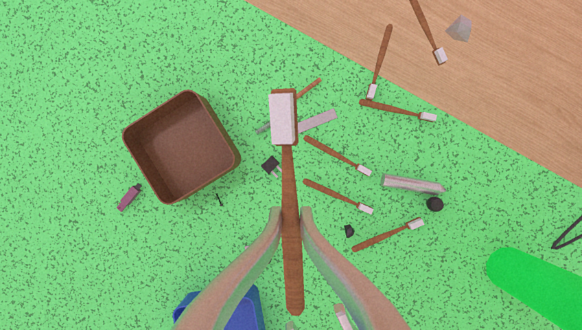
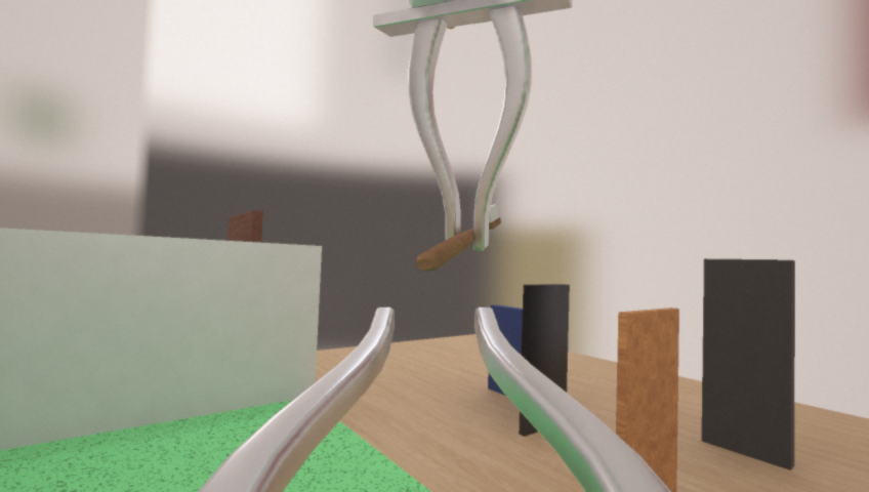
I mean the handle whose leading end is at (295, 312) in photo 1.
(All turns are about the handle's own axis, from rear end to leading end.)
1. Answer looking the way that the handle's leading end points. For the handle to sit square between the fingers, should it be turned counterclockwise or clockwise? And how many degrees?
9° counterclockwise

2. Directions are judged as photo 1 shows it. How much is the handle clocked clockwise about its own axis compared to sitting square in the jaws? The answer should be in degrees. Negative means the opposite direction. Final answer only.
9

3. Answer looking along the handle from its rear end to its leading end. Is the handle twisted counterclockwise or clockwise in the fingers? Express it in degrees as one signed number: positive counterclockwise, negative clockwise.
-9
